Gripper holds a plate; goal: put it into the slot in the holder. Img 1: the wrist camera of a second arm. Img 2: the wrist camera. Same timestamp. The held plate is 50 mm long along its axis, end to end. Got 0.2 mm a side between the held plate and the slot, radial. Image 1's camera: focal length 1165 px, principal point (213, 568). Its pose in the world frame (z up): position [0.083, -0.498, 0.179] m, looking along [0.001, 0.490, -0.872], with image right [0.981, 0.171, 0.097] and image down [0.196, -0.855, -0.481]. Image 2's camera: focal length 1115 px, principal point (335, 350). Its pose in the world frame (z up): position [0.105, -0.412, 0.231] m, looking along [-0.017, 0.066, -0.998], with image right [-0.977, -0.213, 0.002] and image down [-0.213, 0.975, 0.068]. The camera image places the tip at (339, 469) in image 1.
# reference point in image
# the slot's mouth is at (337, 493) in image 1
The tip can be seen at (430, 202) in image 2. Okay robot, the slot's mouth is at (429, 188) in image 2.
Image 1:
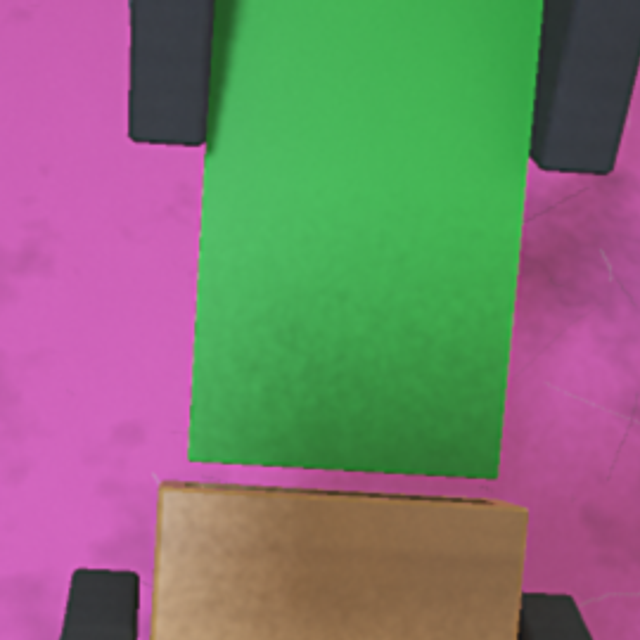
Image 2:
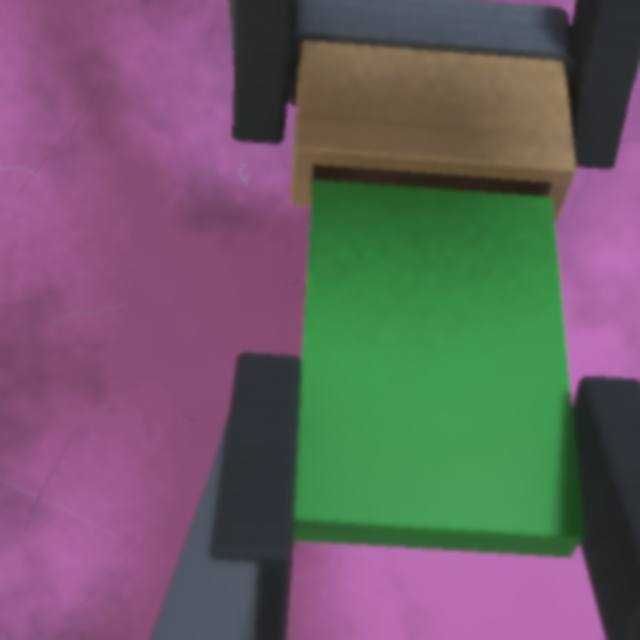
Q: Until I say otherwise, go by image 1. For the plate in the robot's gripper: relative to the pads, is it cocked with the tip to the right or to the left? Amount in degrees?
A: 0 deg

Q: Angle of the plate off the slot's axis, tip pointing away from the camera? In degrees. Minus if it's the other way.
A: 0

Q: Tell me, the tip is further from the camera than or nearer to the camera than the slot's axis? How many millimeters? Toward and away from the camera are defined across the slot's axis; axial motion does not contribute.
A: 0.0 mm

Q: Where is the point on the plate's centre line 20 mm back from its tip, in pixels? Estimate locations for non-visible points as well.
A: (353, 279)

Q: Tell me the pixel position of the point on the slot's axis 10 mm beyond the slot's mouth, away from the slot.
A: (344, 399)

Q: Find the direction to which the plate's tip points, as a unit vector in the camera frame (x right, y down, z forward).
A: [-0.06, 0.99, 0.14]

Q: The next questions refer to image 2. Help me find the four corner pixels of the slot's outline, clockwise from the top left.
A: (312, 164), (552, 182), (541, 212), (310, 195)

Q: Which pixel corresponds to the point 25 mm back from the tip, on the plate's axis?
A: (432, 354)

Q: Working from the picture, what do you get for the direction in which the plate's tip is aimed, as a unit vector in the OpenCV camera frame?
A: [0.03, -0.84, 0.55]

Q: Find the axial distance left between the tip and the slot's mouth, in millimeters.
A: 2.6

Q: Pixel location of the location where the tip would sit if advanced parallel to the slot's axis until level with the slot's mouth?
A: (429, 188)

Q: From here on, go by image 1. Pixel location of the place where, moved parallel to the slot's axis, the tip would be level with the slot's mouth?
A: (337, 493)
